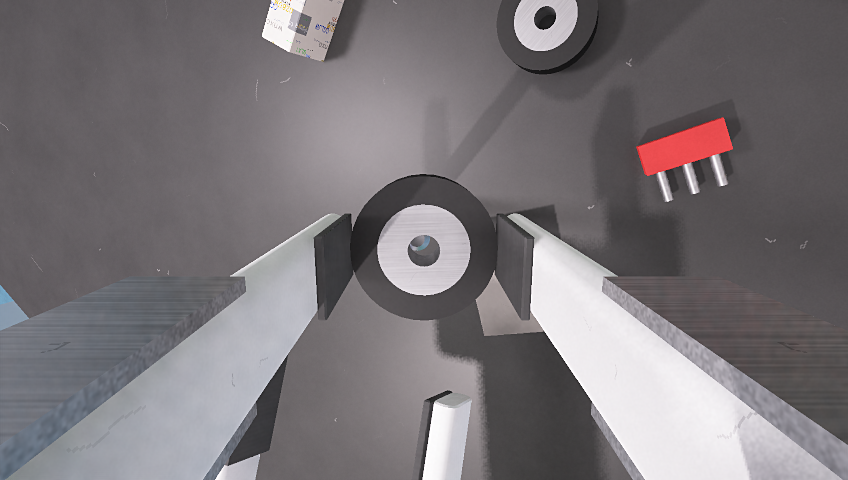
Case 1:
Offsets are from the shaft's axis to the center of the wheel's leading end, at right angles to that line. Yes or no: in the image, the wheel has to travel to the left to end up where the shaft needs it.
Yes
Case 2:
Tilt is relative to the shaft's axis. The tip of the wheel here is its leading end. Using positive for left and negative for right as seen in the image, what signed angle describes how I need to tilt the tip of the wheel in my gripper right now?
-2°
